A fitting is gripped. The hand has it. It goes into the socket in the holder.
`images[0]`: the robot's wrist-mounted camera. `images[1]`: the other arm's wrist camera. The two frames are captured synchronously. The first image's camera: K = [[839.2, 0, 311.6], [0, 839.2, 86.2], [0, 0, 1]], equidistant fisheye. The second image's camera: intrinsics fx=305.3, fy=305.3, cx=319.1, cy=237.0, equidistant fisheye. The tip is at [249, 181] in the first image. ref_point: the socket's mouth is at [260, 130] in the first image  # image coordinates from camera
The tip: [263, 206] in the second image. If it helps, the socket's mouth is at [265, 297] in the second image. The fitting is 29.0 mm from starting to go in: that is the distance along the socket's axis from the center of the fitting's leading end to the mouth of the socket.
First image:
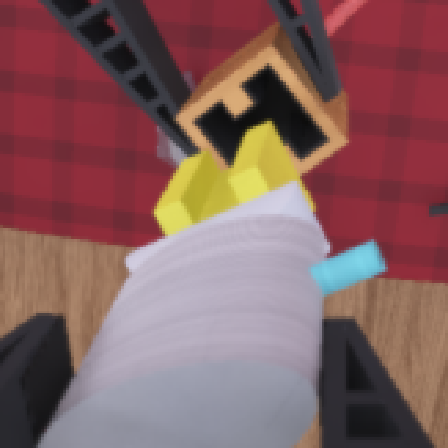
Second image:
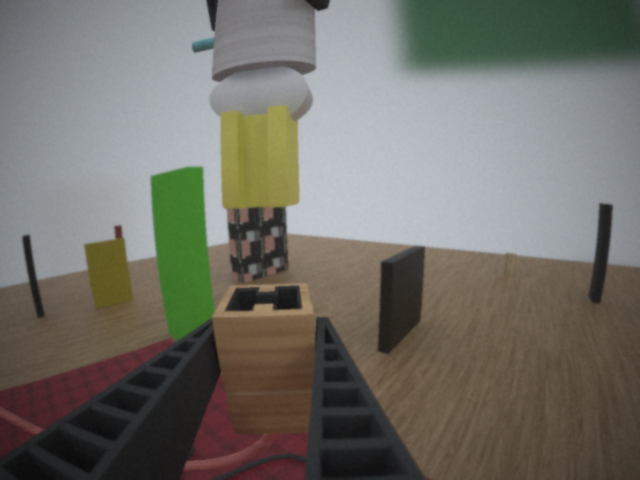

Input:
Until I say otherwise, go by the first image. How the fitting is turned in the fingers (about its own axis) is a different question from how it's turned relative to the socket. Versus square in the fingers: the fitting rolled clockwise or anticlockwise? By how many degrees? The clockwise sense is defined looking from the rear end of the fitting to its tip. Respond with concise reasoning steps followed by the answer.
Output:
Across its tip, its midline runs from [208, 199] to [290, 163]
Square in the fingers, that would run from [203, 182] to [295, 181]
So it's rolled about 24° anticlockwise
Final answer: 24 degrees anticlockwise
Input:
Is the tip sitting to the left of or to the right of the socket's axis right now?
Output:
Right
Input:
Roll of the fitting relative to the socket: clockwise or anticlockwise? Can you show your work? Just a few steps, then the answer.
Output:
Across its tip, its midline runs from [208, 199] to [290, 163]
Matched to the socket, that would run from [213, 207] to [285, 155]
So it's rolled about 12° clockwise
Final answer: Clockwise
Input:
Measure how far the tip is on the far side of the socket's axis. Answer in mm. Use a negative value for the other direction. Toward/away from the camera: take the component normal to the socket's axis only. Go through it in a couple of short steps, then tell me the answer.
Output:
The first image: tip at [249, 181], socket at [260, 130]
The second image: tip at [263, 206], socket at [265, 297]
Let g be the gap along the axis, d the offset away from the first image's camera, and s the offset to the right in the first image
s ≈ 1.1 mm
In the first image it looks 10.4 mm out along the axis: 0.29 g + 0.96 d - 0.01 s = 10.4
In the second image it looks 27.9 mm out along the axis: 0.94 g + 0.16 d + 0.29 s = 27.9
Solving: g = 29.0 mm, d = 2.1 mm
Final answer: 2.1
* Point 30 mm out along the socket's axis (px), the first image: [246, 173]
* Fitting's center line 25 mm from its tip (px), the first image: [233, 231]
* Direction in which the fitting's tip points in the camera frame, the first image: [0.04, -0.23, 0.97]
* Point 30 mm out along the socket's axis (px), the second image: [259, 203]
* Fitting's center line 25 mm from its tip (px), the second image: [261, 126]
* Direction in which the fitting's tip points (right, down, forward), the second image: [0.02, 0.99, 0.15]
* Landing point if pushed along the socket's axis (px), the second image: [268, 295]
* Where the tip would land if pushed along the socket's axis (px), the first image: [262, 139]
